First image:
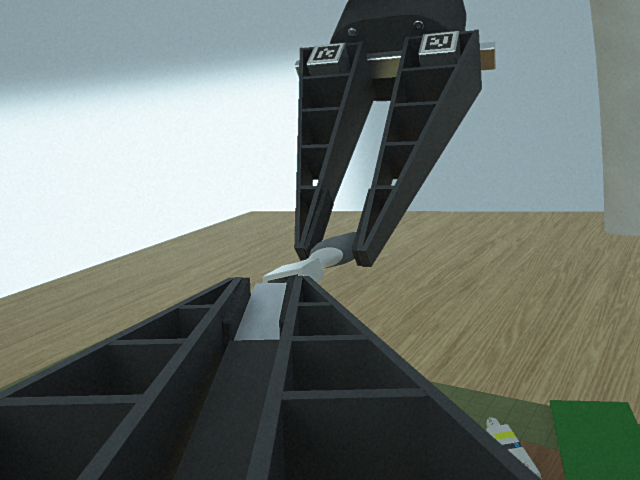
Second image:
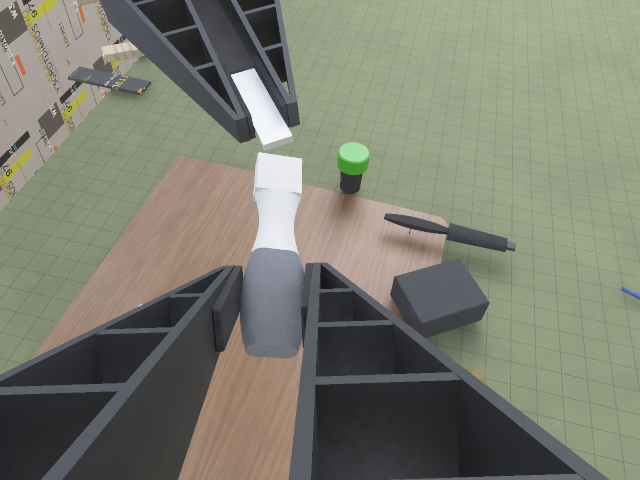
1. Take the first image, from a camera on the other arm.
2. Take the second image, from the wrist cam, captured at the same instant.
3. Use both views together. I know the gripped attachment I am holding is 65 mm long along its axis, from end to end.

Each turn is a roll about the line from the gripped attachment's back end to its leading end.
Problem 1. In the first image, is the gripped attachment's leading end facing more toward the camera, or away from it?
toward
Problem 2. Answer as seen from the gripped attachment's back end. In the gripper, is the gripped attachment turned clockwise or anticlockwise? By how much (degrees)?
15° clockwise
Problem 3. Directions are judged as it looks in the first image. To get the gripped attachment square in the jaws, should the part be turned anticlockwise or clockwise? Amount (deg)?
15° clockwise
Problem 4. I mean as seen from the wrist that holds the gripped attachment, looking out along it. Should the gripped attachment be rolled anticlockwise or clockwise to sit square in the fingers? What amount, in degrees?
15° anticlockwise
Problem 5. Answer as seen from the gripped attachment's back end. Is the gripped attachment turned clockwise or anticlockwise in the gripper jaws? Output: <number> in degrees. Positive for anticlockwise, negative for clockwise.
-15
